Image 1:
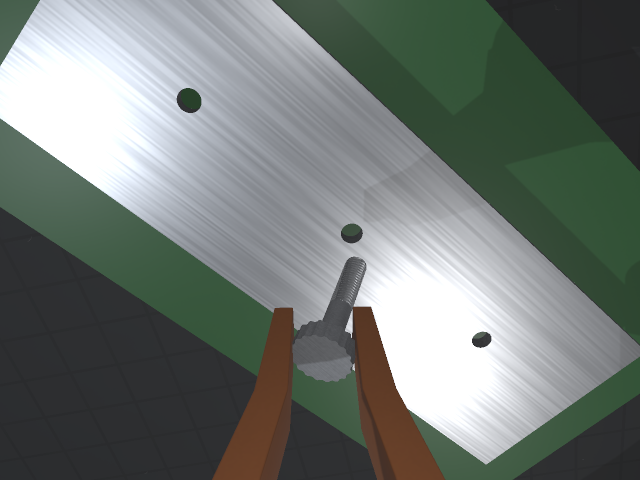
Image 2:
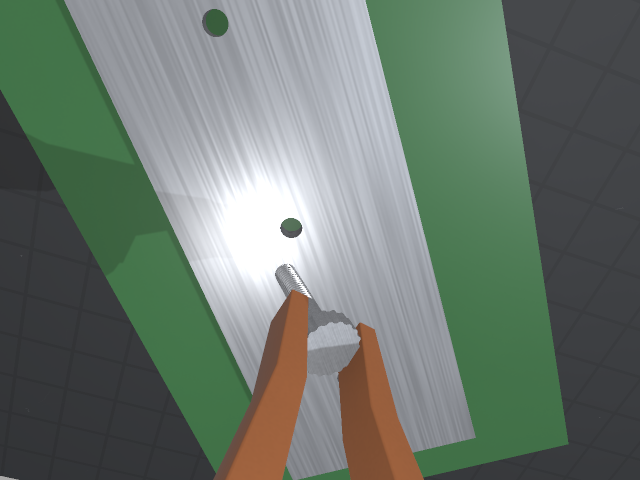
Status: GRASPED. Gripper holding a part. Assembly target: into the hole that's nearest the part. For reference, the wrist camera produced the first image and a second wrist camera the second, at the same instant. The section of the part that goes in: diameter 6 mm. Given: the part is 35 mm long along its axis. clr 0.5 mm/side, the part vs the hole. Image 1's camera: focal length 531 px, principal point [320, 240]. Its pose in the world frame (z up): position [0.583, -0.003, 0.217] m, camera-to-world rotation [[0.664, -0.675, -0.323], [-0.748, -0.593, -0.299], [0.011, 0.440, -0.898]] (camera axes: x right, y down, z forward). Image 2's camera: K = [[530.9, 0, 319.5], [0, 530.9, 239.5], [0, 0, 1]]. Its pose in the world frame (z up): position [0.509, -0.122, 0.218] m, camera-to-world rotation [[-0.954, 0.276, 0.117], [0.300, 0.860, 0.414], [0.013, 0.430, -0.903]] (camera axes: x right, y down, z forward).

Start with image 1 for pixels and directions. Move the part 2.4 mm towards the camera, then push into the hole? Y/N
No. That move goes the wrong way. Tilt the part's tail end 18° right and 6° towards the camera, pivoting on its leading end. Shift the part 2.4 mm away from the camera. Then slide it straight in.
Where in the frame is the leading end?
[356, 265]
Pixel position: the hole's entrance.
[351, 233]
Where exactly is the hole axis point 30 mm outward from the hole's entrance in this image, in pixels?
[359, 282]
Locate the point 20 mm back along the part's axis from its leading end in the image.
[338, 313]
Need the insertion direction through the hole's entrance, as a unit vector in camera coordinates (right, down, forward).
[-0.01, -0.44, 0.90]
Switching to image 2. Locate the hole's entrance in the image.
[291, 228]
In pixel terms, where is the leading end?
[285, 272]
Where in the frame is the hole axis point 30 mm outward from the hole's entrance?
[287, 274]
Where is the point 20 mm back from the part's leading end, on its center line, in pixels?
[308, 312]
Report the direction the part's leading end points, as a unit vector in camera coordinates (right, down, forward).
[-0.33, -0.42, 0.84]
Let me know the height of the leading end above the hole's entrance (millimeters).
24.9
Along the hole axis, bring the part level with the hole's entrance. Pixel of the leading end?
[288, 234]
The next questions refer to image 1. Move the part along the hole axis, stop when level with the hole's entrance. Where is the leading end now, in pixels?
[350, 226]
